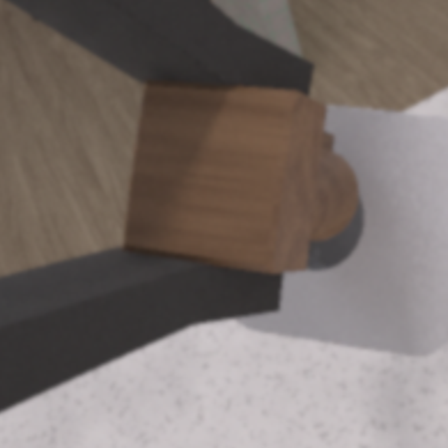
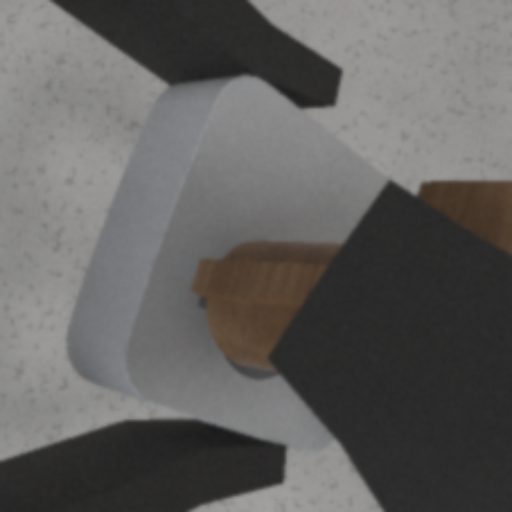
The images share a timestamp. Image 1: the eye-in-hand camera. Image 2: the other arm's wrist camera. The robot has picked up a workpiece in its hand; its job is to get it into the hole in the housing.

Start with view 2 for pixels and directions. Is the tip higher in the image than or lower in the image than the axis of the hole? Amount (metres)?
Higher, 0.001 m

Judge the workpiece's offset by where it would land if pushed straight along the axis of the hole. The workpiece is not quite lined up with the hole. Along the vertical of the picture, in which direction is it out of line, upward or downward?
Upward

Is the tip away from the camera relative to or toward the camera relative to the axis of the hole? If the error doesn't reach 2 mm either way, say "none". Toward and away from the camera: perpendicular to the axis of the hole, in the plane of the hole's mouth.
Toward

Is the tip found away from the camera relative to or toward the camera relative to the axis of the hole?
Toward
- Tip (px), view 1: (315, 194)
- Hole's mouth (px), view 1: (316, 219)
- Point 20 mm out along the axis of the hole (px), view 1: (274, 214)
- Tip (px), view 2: (254, 303)
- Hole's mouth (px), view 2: (267, 312)
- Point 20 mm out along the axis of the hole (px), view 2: (367, 328)
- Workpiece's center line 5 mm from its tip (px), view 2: (278, 305)
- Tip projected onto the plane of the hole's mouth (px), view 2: (245, 302)
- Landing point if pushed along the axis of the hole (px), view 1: (319, 195)

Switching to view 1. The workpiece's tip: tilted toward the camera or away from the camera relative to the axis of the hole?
Away

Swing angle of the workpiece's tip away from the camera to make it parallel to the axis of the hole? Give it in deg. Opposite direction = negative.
-2

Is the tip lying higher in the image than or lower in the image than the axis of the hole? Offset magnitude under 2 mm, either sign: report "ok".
Higher
